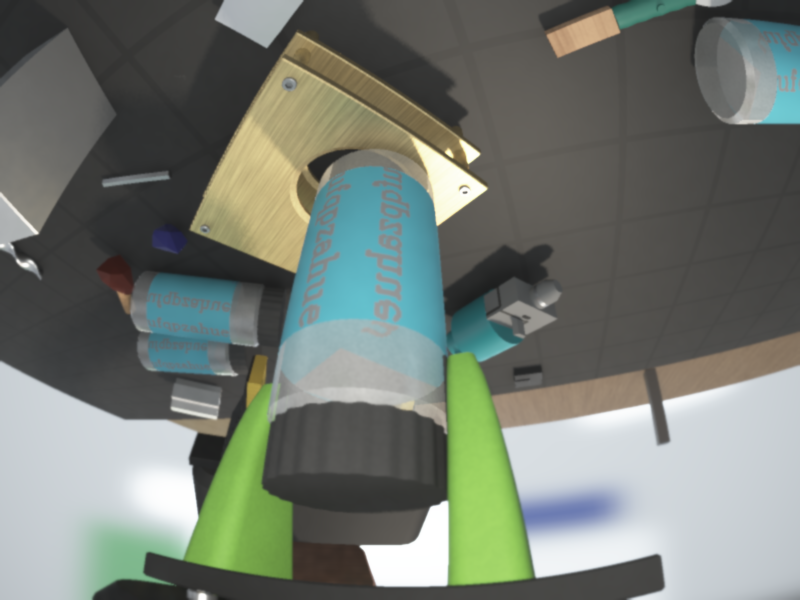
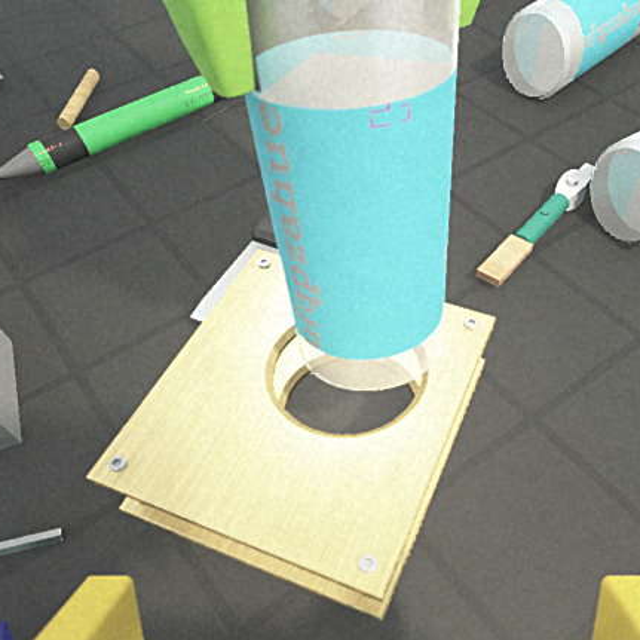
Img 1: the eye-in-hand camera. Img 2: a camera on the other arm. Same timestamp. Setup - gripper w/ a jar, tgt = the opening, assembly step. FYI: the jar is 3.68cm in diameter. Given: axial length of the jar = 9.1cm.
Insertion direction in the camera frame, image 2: [0.01, 0.50, 0.86]
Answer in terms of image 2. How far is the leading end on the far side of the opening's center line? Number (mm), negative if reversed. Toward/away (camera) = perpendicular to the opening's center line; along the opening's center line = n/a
+5.0
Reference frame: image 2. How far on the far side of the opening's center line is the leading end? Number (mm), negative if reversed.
+5.0
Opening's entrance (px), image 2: (346, 367)
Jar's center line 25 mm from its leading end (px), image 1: (371, 248)
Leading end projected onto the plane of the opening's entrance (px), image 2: (371, 351)
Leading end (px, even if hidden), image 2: (371, 344)
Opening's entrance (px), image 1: (353, 198)
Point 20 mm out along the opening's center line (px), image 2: (341, 313)
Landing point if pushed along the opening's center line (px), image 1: (376, 190)
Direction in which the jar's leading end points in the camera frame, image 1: [0.01, -0.78, 0.63]
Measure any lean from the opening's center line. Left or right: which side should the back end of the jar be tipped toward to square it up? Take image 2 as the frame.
Right
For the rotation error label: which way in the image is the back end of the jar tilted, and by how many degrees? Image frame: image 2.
Left, 2°
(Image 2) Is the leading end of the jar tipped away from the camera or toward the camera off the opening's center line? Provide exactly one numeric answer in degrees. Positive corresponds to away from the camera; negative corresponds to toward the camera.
-8
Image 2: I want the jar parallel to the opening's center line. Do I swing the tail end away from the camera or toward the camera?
Toward
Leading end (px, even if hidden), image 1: (376, 195)
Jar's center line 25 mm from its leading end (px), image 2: (364, 260)
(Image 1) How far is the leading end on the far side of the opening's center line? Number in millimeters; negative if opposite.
-4.3
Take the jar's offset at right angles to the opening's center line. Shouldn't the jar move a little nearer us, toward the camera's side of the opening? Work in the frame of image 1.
No
